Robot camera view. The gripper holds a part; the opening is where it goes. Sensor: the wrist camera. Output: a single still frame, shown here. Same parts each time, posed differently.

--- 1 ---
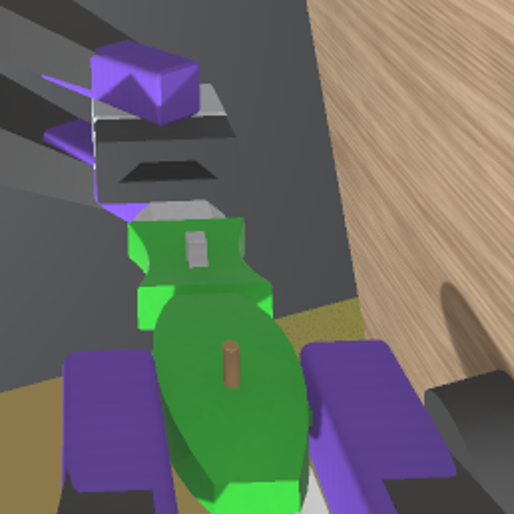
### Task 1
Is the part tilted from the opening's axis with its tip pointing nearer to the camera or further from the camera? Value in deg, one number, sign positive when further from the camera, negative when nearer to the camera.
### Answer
0
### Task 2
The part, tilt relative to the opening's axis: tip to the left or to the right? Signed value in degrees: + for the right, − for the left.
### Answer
0
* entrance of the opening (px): (168, 171)

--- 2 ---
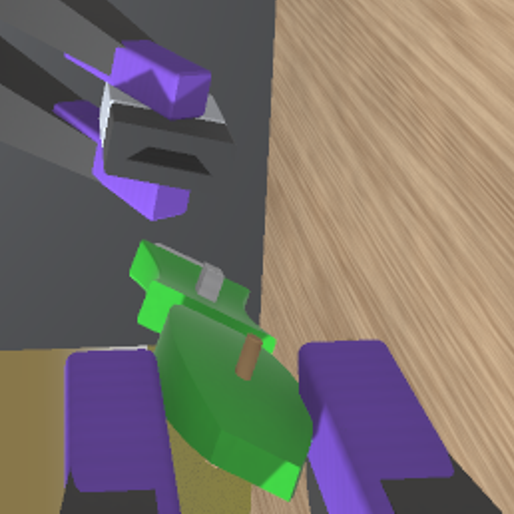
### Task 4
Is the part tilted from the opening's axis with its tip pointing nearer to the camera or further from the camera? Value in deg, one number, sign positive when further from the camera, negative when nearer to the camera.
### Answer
11
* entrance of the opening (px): (170, 159)

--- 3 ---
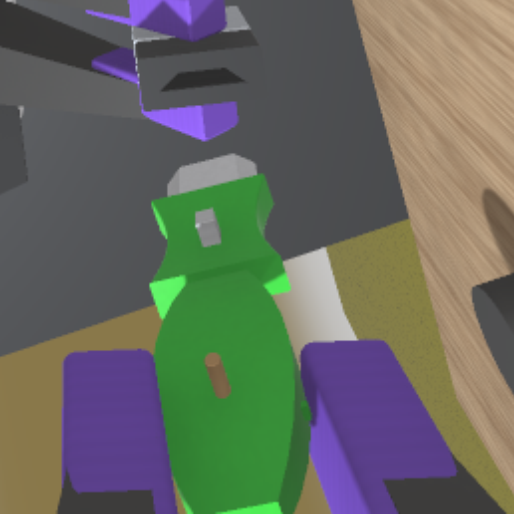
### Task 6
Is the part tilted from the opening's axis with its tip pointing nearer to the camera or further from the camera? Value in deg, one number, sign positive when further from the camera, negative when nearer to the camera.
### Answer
-5
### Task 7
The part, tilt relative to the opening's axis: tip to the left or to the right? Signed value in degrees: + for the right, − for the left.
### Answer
7
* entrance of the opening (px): (202, 78)

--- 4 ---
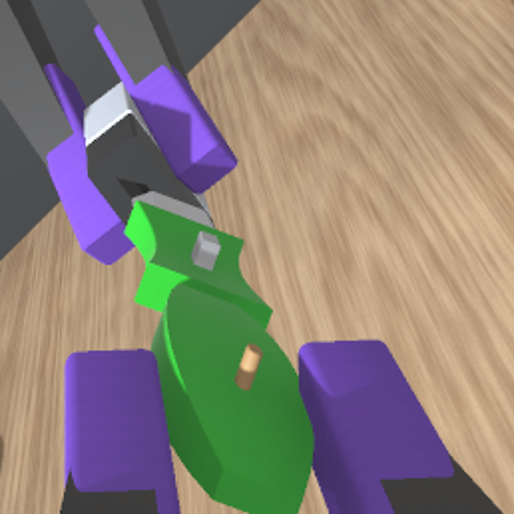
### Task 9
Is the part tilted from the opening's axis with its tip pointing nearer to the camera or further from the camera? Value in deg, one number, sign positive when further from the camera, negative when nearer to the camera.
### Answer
0
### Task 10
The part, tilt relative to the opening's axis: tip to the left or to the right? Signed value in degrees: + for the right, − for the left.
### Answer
0
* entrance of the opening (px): (155, 213)
